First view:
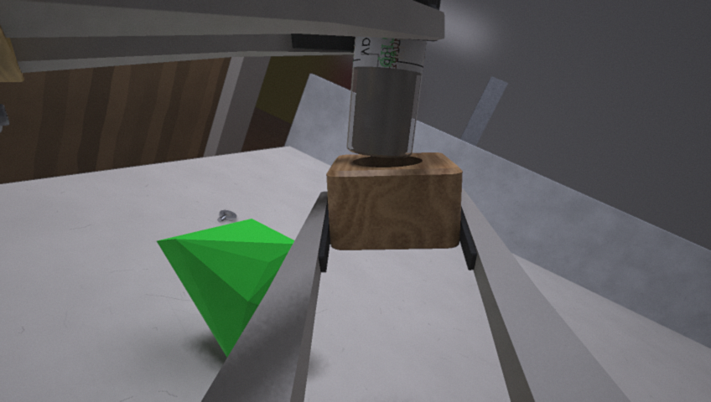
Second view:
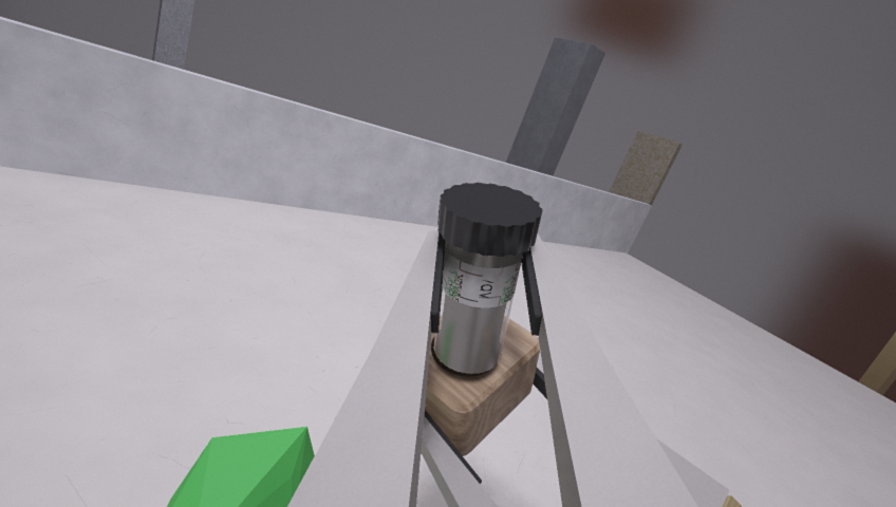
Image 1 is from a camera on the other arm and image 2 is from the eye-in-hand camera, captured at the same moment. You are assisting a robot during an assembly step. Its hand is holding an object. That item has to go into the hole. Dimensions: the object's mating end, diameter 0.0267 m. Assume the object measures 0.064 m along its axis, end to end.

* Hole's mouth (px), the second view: [466, 347]
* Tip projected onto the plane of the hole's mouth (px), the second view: [466, 356]
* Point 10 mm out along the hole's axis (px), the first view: [387, 136]
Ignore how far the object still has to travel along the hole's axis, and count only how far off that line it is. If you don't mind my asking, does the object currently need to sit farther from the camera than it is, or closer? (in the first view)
farther
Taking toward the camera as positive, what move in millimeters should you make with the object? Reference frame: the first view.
-3.6 mm
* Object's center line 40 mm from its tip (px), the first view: [389, 47]
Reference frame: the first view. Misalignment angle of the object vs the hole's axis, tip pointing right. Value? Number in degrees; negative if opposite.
-7
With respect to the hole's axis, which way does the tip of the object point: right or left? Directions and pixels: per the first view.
Left
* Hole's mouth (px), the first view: [387, 160]
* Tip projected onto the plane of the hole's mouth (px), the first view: [379, 162]
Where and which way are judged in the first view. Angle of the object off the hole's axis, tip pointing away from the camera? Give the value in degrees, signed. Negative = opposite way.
-1
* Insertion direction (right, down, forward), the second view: [-0.04, 0.81, 0.59]
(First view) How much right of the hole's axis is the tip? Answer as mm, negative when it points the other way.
-3.4
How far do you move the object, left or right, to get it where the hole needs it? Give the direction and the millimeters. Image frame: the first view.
3.4 mm right
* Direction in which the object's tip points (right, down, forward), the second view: [-0.11, 0.86, 0.50]
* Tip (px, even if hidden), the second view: [467, 350]
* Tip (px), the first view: [379, 152]
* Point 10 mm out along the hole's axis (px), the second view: [467, 330]
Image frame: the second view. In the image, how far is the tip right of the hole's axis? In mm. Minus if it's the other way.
0.5
